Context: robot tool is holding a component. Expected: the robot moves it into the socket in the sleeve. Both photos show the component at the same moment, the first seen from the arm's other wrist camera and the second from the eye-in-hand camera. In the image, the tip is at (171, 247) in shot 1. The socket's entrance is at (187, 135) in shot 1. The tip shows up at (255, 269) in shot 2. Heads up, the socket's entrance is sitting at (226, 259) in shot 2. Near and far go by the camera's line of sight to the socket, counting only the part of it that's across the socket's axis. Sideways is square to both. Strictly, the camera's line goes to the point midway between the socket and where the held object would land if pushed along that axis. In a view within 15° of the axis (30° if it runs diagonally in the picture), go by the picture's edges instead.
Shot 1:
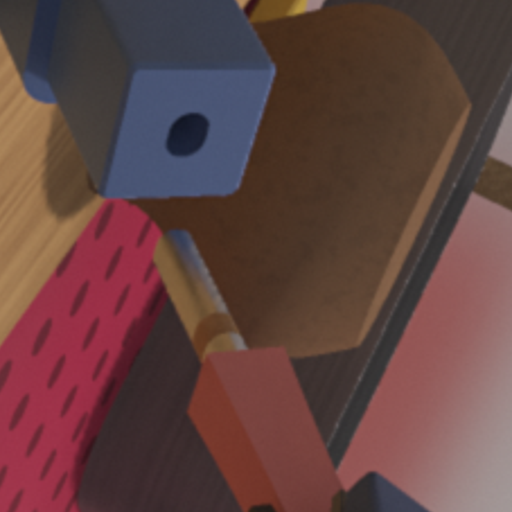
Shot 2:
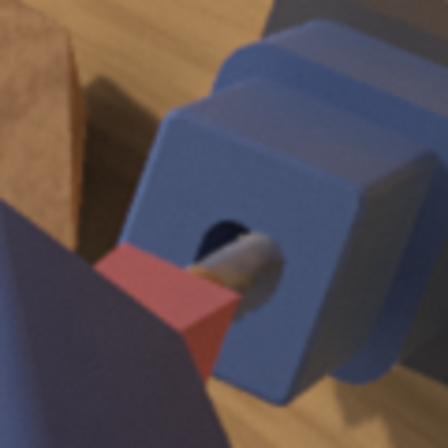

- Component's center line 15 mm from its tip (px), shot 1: (240, 389)
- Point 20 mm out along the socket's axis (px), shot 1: (278, 312)
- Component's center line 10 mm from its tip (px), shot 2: (189, 309)
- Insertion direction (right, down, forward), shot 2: [0.41, -0.17, 0.90]
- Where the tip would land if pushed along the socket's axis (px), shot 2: (310, 237)
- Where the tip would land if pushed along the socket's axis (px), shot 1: (133, 166)

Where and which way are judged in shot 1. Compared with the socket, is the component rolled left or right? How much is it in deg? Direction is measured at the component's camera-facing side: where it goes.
0.0°

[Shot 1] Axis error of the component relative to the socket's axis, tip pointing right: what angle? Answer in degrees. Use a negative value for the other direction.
-0.2

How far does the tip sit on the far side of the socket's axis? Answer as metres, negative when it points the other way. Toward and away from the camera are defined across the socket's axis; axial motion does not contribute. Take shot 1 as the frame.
0.000

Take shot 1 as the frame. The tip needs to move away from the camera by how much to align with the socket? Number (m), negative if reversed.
0.000

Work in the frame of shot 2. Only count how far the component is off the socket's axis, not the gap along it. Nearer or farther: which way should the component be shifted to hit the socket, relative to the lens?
Farther
